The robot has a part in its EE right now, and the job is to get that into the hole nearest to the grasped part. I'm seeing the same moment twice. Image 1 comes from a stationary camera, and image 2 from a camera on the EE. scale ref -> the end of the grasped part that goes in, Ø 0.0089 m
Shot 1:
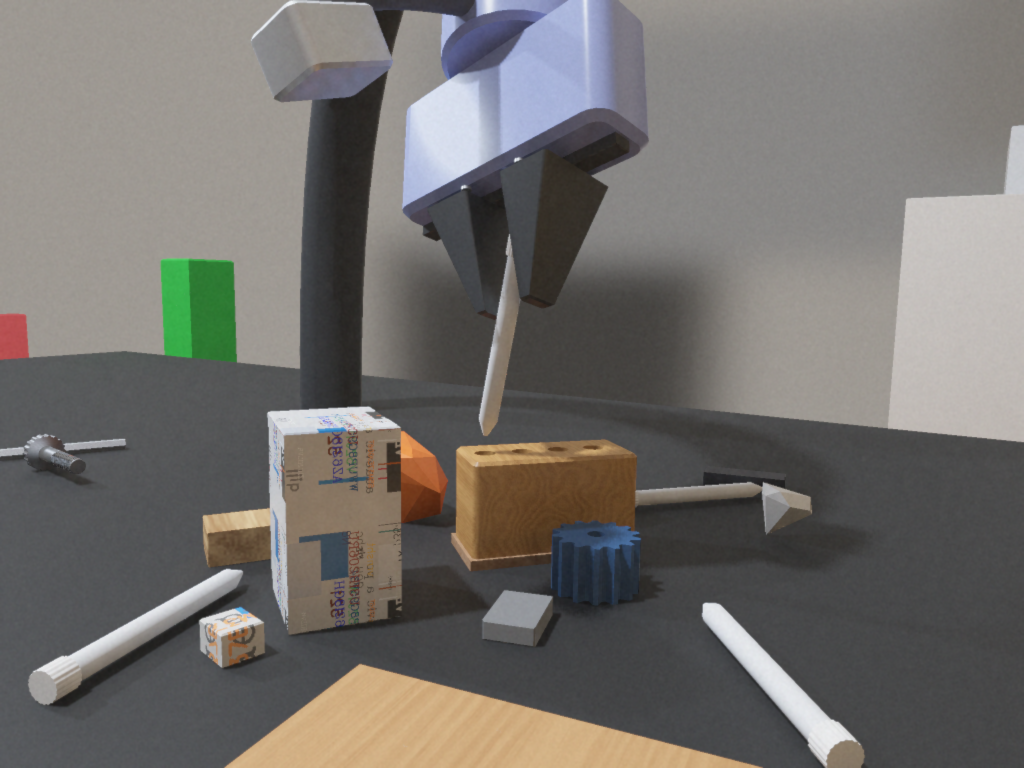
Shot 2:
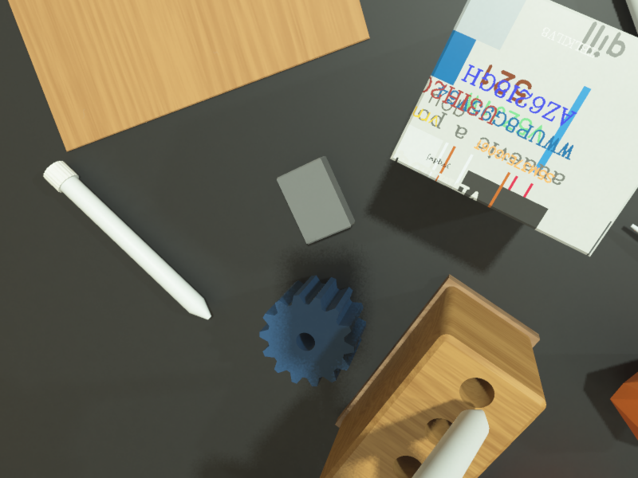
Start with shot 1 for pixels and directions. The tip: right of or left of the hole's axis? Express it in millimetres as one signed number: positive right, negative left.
0.1

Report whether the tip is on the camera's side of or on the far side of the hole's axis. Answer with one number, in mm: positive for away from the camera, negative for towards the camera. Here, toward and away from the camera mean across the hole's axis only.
1.8

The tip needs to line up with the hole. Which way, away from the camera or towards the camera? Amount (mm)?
Towards, 1.8 mm

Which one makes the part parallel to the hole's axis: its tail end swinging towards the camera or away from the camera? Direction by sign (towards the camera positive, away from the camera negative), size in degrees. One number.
-15

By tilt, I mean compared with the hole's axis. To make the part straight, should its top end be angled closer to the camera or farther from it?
It should be angled farther from the camera.

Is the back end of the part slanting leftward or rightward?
It slants rightward.

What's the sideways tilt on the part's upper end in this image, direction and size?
Right, 9°

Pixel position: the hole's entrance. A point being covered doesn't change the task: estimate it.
(485, 453)

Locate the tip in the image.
(485, 434)

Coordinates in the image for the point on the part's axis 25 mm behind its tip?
(494, 387)

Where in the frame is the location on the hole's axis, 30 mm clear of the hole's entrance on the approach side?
(485, 391)

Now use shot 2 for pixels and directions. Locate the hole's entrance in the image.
(476, 392)

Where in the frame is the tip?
(480, 413)

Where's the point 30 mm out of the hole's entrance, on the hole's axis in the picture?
(478, 455)

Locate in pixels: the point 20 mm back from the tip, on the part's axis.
(459, 445)

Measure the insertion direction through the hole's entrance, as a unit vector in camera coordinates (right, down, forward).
[0.27, -0.25, 0.93]

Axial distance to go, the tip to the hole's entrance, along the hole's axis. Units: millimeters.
8.5 mm

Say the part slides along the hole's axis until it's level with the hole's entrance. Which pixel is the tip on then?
(480, 397)

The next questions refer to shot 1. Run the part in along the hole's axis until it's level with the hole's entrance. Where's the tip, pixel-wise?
(485, 452)

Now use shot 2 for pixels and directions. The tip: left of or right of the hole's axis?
Right

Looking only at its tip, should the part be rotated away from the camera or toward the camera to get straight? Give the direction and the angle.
Toward the camera, 7°

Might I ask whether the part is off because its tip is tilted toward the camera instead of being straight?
No

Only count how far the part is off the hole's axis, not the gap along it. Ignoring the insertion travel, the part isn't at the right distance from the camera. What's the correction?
Bring it closer to the camera.
